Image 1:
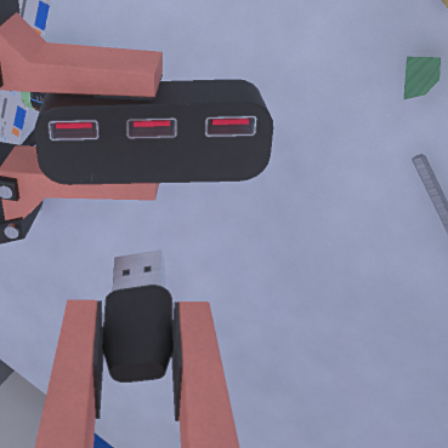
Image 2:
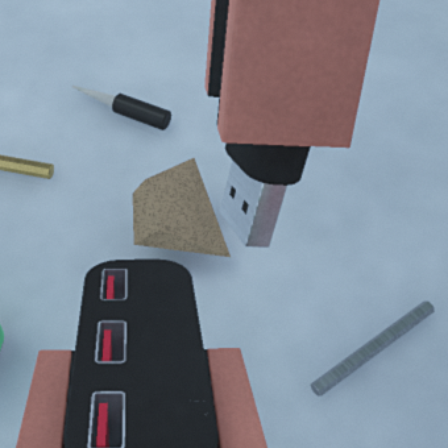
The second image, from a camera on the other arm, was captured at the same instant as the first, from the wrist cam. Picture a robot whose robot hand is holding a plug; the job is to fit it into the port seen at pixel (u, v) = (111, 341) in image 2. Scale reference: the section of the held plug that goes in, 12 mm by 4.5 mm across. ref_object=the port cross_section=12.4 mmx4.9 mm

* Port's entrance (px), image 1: [151, 128]
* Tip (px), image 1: [139, 258]
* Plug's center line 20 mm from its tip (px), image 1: [138, 327]
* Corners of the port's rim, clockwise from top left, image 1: [128, 120], [175, 119], [175, 136], [128, 137]
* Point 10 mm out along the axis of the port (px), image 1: [152, 146]
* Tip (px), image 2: [242, 229]
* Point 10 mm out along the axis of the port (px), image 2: [109, 296]
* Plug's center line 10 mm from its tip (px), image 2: [257, 176]
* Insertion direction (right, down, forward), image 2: [0.02, 0.92, 0.38]
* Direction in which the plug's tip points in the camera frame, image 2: [-0.16, 0.90, 0.41]
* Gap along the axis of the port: 25 mm
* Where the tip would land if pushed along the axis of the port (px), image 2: [236, 352]
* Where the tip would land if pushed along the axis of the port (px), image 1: [138, 201]
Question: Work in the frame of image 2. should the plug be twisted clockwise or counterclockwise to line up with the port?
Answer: clockwise
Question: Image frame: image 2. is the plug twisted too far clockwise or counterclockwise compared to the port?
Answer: counterclockwise
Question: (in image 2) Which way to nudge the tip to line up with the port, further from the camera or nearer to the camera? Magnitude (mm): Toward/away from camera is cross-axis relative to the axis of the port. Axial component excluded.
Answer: Further, 2 mm
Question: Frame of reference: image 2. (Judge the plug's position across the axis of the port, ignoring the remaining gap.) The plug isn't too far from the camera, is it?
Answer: No, it isn't.
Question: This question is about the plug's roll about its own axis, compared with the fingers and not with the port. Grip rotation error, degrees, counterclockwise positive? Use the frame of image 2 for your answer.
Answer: +16°
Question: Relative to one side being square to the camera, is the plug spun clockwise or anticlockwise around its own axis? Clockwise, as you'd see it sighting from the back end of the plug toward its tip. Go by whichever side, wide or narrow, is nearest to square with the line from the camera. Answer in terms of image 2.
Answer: Anticlockwise
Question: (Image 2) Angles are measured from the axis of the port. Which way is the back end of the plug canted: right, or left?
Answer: It's canted right.
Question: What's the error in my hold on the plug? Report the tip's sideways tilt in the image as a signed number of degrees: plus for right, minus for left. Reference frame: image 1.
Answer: 2°
